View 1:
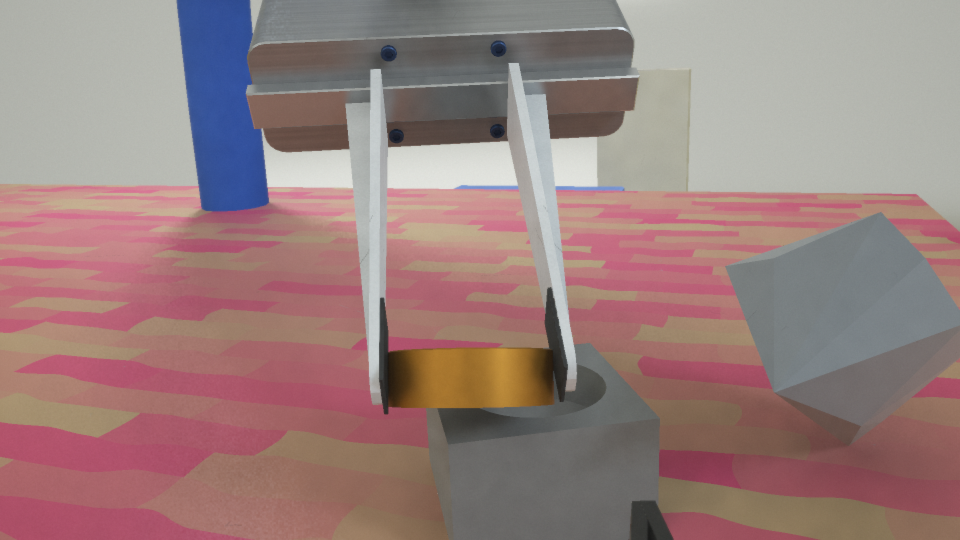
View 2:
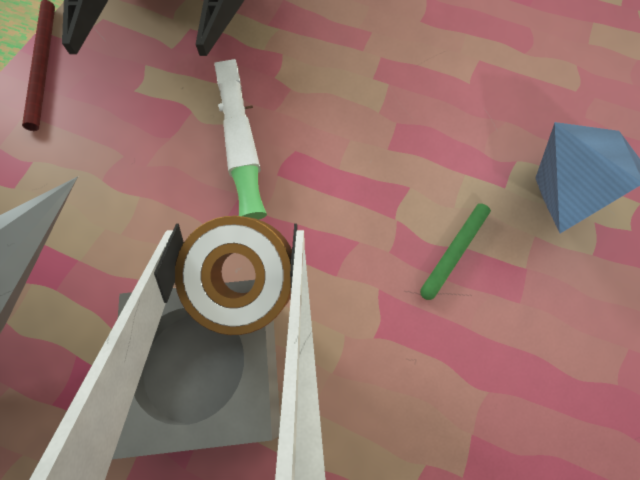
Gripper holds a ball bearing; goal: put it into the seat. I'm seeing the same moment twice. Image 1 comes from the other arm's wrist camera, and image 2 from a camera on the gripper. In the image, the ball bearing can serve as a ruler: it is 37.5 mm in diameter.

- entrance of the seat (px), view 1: (533, 385)
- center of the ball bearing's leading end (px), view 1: (471, 405)
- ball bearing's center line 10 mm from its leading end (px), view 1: (470, 360)
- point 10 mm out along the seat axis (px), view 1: (532, 350)
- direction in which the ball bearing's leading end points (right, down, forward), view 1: [0.01, 0.99, -0.14]
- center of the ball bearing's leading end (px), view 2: (242, 272)
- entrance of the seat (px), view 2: (187, 363)
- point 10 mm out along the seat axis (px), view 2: (177, 359)
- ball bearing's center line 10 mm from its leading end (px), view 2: (234, 275)
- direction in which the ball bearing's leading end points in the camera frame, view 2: [0.05, -0.02, 1.00]
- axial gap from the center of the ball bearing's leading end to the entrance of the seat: 9 mm
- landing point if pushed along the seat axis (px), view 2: (246, 279)
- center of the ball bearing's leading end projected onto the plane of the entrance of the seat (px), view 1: (473, 441)

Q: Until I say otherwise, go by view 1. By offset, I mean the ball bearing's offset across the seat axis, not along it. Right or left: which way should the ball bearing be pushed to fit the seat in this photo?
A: It should be pushed to the right.

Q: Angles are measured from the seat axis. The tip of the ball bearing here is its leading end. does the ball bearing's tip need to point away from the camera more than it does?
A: yes

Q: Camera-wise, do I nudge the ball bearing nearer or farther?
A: farther

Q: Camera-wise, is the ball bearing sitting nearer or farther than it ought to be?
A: nearer

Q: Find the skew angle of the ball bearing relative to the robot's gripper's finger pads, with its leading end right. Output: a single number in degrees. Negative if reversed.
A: -3
